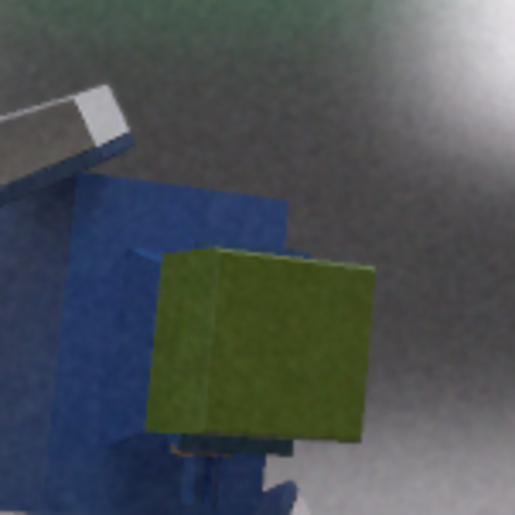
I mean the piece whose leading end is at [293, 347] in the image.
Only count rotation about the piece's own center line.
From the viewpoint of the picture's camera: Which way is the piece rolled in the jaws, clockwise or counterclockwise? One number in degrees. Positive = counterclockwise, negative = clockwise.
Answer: -31
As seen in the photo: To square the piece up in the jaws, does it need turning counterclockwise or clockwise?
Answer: Counterclockwise
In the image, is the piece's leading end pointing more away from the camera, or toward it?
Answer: Toward
